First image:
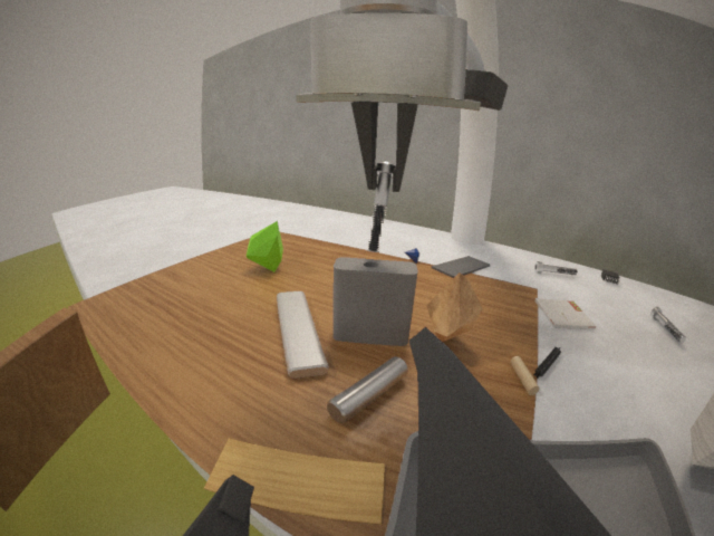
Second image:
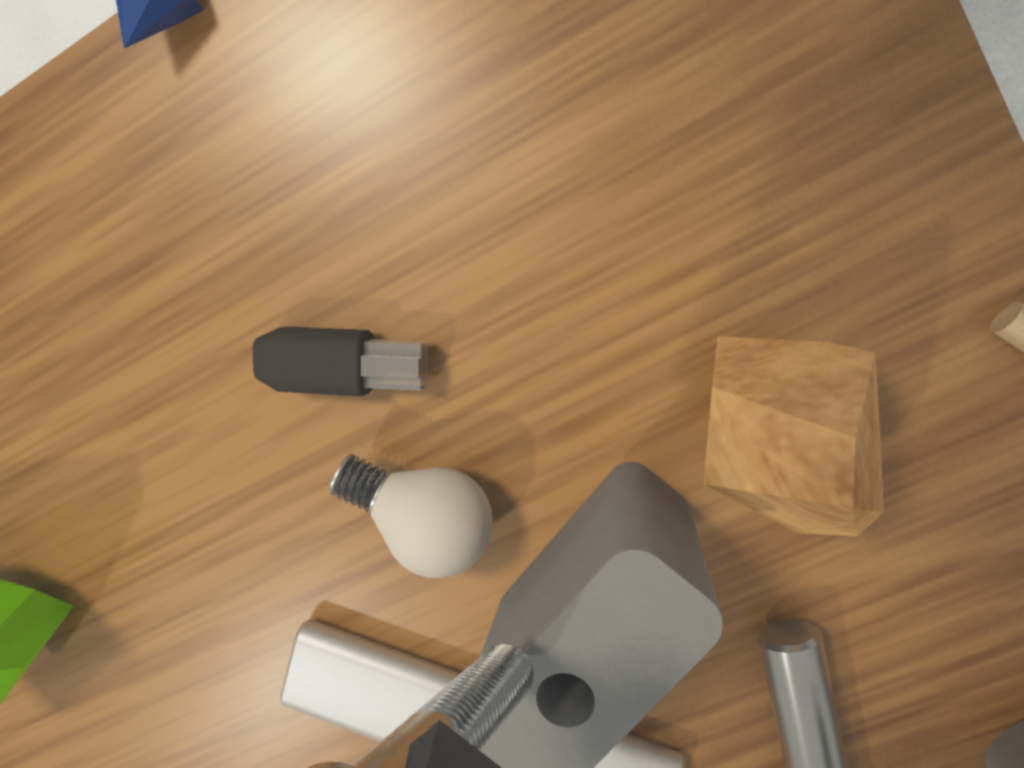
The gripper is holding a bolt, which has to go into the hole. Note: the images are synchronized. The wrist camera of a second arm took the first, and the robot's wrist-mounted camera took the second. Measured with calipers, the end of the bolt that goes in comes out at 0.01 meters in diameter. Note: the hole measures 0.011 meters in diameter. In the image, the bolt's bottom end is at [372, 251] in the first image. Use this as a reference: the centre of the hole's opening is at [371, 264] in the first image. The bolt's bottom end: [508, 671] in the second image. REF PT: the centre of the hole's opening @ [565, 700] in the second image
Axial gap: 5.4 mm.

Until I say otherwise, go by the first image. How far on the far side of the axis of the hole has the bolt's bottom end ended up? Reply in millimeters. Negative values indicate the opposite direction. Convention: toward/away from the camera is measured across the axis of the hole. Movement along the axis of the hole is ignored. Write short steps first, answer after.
The first image: leading end at [372, 251], hole at [371, 264]
The second image: leading end at [508, 671], hole at [565, 700]
Let g be the gap along the axis, d the offset away from the first image's camera, and s the offset to the right in the first image
s ≈ 0.7 mm
In the first image it looks 9.6 mm out along the axis: 0.93 g + 0.36 d = 9.6
In the second image it looks -10.7 mm across the axis (right is positive): -0.86 d + 0.51 s = -10.7
Solving: g = 5.3 mm, d = 12.9 mm
Answer: +12.9
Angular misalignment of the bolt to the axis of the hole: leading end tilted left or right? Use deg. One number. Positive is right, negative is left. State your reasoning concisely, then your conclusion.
Leading end at [372, 251]
50 mm back along its center line: [383, 184]
If it were straight, that would be at [376, 183]
The difference has a component of 7.3 px right
At about 1.4 px/mm, that's 7.3 / 1.4 = 5.2 mm
Its tail end leans asin(5.2 / 50) = 6° that way, so its leading end points left
Answer: -6
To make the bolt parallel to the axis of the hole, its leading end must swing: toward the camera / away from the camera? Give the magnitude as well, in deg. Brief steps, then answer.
If it were straight, the bolt would be seen about 71° from end-on
It's seen about 87° from end-on
Its tail end leans 87 - 71 = 16° away from the camera, so its leading end points toward the camera
Answer: Away, 16°
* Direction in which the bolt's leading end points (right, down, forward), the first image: [-0.16, 0.98, 0.12]
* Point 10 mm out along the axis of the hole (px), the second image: [560, 734]
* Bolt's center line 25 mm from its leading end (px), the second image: [457, 722]
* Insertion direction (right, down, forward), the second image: [0.15, -0.16, 0.98]
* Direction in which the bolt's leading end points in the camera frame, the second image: [0.29, 0.09, 0.95]
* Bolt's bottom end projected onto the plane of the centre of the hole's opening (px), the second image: [512, 655]
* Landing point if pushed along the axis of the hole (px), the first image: [372, 258]
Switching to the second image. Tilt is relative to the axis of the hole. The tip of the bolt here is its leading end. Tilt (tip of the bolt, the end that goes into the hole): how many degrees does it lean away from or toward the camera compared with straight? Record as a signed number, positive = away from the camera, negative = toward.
12°
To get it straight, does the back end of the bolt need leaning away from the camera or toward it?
Away from the camera
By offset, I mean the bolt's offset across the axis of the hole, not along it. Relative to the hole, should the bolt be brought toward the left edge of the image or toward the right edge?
It should be brought toward the right edge.
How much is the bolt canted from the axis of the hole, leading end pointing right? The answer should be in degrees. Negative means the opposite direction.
+11
